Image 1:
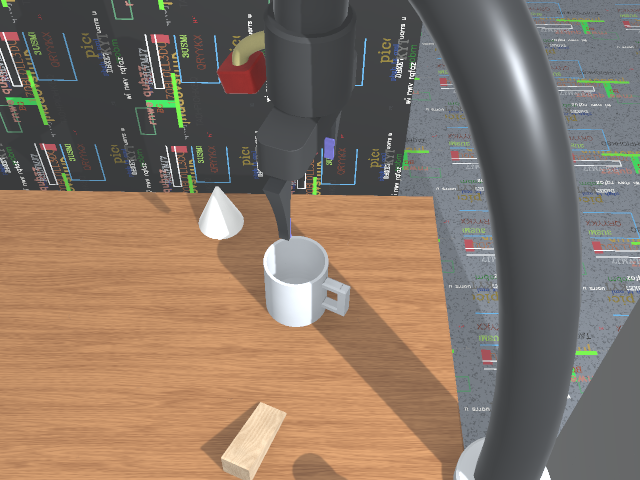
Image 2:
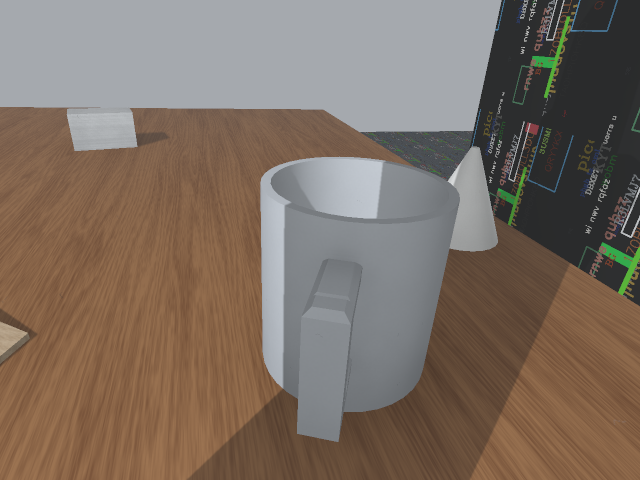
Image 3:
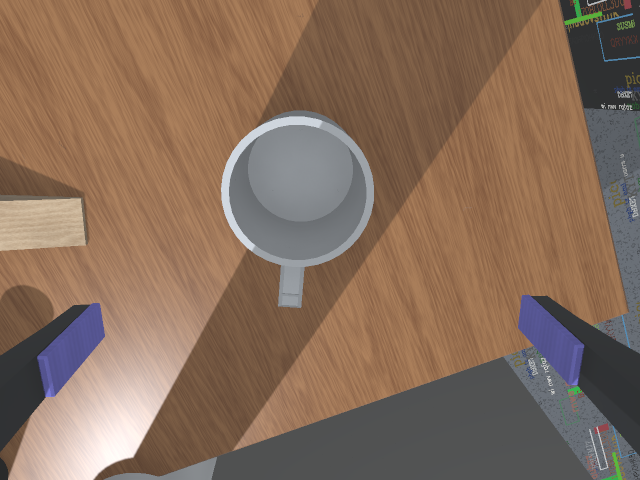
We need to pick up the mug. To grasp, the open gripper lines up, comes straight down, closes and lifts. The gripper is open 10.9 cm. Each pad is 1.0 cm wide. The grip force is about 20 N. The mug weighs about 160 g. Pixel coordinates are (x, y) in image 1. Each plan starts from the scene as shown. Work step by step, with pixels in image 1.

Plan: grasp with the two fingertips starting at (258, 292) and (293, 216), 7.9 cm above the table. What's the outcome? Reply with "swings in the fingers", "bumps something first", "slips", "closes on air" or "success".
Way in: clear.
Between the pads: nothing. They close 0.4 cm short of it.
Answer: closes on air

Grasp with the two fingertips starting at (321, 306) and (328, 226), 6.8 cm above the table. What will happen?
Way in: clear.
The fingers overlap it by 0.7 cm from their tips.
They meet a corner or a slope.
That's too steep for friction to hold.
Answer: It slips out as the fingers close.

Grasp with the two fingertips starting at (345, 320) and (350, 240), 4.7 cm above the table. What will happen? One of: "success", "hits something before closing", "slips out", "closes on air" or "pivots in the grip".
Way in: clear.
The fingers overlap it by 1.6 cm from their tips.
Width at the pads: 1.2 cm
Once gripped, the pads press on it head-on.
Weight: about 160 g
Center of mass: (301, 286), 5.3 cm horizontally from the middle of where it's gripped
The pads can hold that.
Answer: success

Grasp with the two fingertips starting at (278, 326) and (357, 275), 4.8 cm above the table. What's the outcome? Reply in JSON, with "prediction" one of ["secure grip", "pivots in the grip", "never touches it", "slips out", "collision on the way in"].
Way in: clear.
The fingers overlap it by 1.5 cm from their tips.
Width at the pads: 1.3 cm
Once gripped, the pads press on it head-on.
Weight: about 160 g
Center of mass: (301, 286), 3.8 cm horizontally from the middle of where it's gripped
The pads can hold that.
Answer: {"prediction": "secure grip"}

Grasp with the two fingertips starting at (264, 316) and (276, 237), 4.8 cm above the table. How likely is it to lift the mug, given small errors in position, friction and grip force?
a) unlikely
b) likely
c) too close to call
Way in: clear.
The fingers overlap it by 2.7 cm from their tips.
They meet a corner or a slope.
That's too steep for friction to hold.
Answer: a

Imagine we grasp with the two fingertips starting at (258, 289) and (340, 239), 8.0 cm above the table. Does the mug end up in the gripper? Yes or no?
Way in: clear.
Between the pads: nothing. They close 0.5 cm short of it.
Answer: No
